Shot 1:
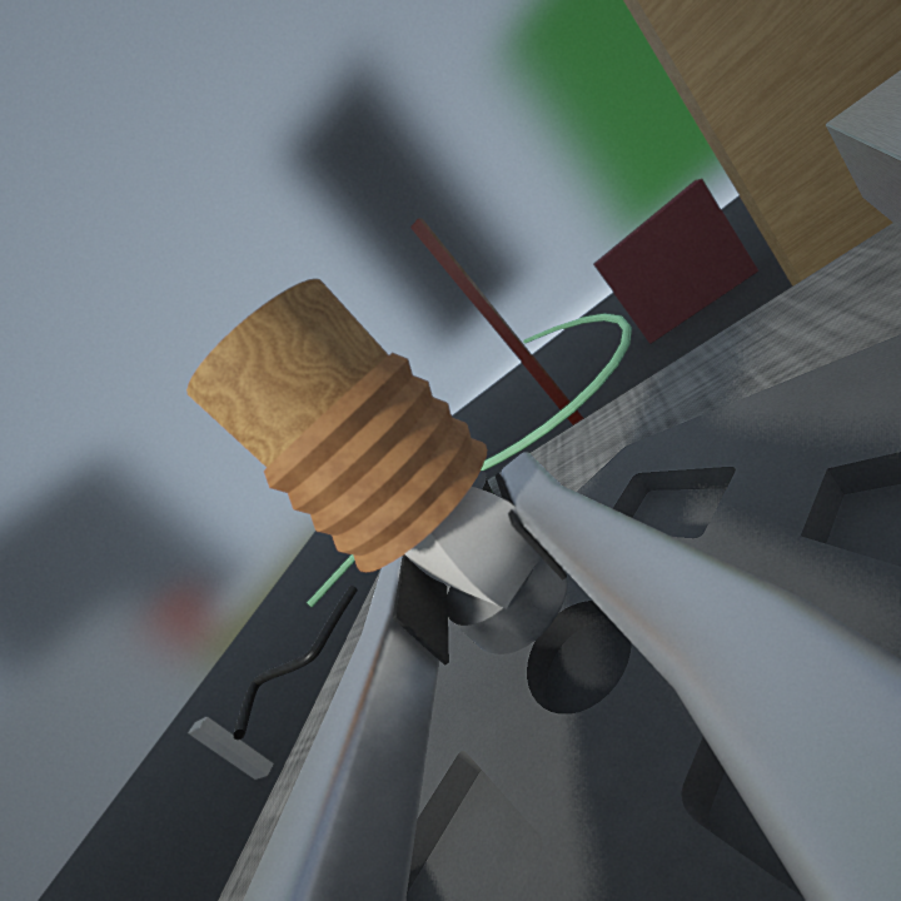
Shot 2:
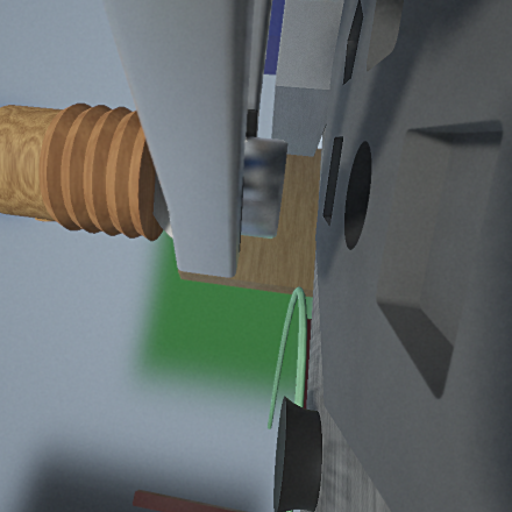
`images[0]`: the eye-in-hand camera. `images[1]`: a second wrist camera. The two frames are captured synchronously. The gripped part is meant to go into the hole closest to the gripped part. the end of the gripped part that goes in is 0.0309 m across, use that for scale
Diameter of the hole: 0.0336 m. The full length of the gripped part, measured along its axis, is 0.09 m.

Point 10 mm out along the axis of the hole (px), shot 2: [323, 192]
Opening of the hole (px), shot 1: [575, 652]
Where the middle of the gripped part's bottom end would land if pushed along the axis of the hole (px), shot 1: [571, 654]
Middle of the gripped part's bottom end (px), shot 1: [520, 603]
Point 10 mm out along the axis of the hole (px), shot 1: [553, 630]
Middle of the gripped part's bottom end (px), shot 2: [281, 190]
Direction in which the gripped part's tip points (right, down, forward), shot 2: [0.99, 0.12, -0.12]
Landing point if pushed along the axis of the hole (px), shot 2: [356, 198]
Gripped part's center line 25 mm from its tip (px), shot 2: [203, 181]
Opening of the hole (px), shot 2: [356, 196]
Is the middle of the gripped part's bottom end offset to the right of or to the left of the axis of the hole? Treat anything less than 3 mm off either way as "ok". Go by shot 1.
ok
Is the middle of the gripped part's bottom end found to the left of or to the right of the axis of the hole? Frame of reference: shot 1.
Left
